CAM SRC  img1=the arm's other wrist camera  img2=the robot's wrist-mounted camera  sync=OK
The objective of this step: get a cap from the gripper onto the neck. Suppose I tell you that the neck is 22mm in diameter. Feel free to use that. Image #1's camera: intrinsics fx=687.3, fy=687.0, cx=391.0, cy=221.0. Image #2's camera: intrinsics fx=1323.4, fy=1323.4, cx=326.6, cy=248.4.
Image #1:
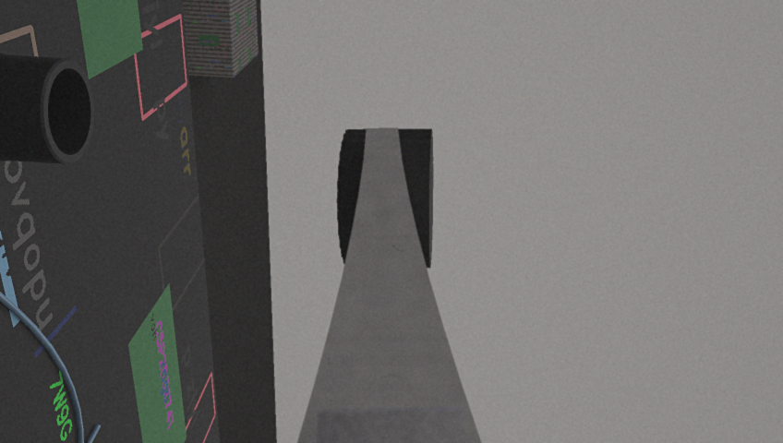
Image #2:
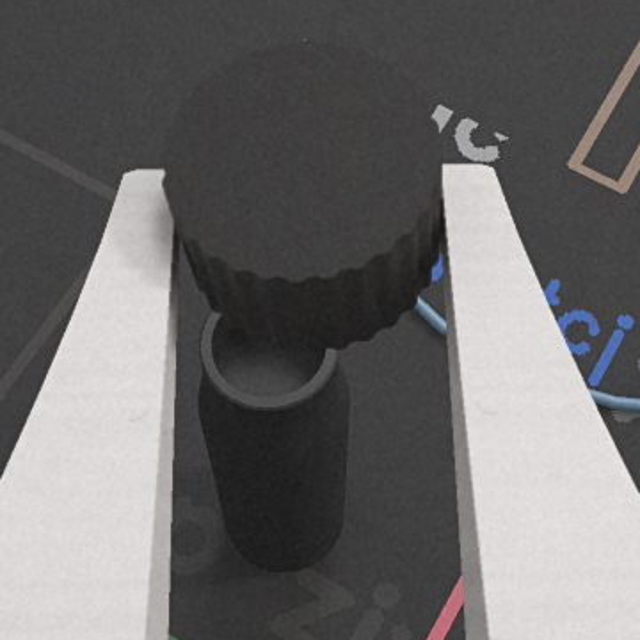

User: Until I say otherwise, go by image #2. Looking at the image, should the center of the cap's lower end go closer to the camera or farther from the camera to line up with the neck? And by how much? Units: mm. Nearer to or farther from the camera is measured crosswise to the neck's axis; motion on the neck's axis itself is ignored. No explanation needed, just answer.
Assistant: 12.6 mm farther

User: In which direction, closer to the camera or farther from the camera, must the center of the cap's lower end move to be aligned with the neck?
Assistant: Farther

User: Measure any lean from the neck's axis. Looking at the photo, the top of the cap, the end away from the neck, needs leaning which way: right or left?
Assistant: right

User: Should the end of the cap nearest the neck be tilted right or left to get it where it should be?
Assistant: left
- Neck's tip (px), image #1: [70, 112]
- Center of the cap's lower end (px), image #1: [348, 198]
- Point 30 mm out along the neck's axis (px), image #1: [212, 120]
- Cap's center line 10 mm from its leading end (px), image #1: [396, 198]
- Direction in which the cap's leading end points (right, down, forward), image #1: [-1.00, -0.01, 0.09]
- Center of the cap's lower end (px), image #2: [314, 236]
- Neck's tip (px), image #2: [268, 343]
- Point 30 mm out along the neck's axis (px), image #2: [260, 256]
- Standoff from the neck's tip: 59.3 mm
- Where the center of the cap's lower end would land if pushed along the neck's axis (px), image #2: [316, 417]
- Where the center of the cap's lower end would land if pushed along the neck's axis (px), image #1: [65, 179]

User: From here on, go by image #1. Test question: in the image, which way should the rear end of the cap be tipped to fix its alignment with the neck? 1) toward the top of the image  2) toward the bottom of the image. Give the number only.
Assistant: 2

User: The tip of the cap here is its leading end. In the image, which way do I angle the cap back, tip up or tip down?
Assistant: Tip up

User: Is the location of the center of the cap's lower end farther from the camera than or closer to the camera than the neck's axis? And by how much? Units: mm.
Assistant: 1.7 mm closer

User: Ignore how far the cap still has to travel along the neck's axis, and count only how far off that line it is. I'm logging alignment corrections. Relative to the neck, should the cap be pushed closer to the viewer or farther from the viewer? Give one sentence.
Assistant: It should be pushed farther from the viewer.

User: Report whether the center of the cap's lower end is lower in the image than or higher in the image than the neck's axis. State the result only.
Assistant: Lower

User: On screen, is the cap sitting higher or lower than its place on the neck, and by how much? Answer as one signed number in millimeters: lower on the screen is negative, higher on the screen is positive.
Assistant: -14.2 mm
